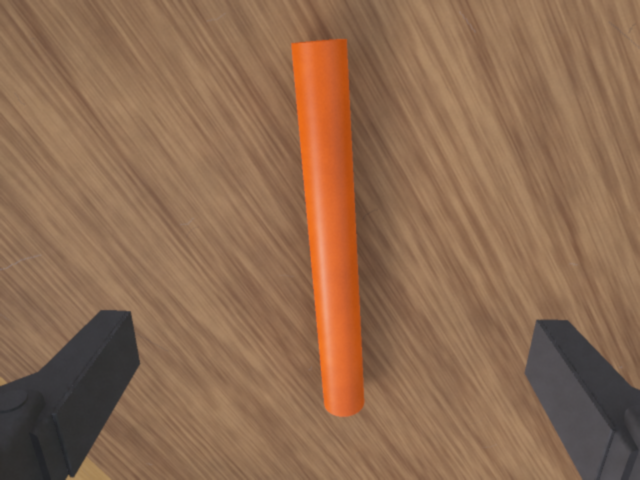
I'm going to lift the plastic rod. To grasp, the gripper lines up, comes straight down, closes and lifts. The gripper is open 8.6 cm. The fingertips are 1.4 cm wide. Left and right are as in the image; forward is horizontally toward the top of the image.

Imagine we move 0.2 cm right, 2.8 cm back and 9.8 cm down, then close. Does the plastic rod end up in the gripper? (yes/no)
no
